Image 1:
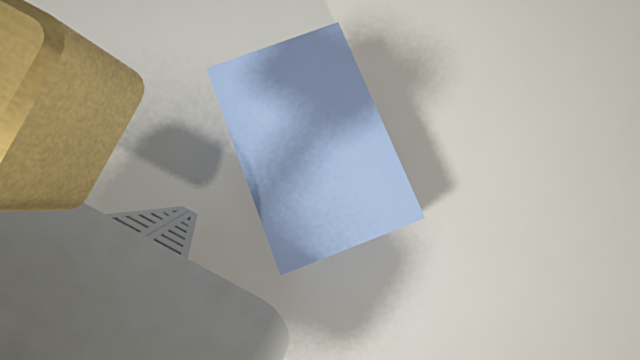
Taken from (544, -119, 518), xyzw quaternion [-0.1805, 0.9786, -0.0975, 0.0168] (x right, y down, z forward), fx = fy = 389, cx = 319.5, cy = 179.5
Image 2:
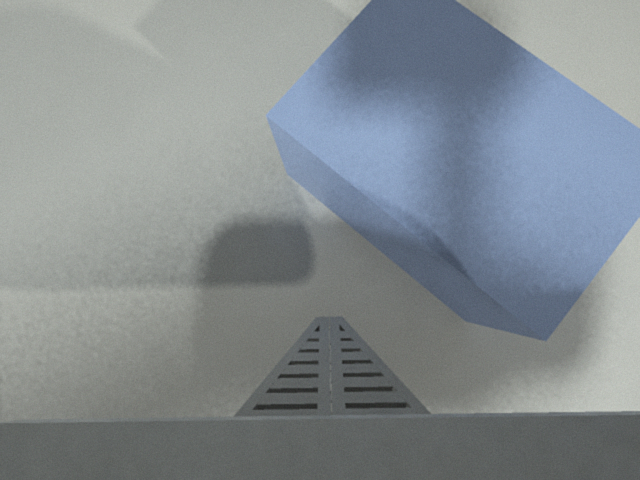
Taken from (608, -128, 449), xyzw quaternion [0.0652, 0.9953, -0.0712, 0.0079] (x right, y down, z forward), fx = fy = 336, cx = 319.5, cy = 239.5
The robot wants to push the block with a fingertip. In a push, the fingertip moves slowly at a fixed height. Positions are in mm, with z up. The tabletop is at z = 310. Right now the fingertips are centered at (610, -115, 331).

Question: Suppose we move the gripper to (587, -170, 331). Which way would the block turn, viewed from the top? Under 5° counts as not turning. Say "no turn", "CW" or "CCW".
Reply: CW

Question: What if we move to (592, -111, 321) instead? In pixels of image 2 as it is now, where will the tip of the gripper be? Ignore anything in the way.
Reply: (378, 327)
